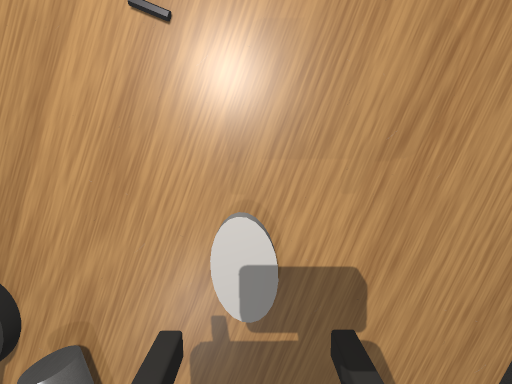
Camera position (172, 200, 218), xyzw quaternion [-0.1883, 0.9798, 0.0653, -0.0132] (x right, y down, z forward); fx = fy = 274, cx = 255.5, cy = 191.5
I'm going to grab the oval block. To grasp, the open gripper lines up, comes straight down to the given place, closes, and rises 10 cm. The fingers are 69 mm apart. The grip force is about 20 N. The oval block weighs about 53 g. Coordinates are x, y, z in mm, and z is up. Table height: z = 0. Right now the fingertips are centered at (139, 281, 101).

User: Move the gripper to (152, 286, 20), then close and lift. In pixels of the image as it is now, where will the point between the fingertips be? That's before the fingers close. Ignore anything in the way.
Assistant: (237, 271)

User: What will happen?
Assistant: The fingers miss it, and close on air.

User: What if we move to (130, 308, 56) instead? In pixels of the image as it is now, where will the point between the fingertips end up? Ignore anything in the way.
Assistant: (253, 338)

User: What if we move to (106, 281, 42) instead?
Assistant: (300, 301)
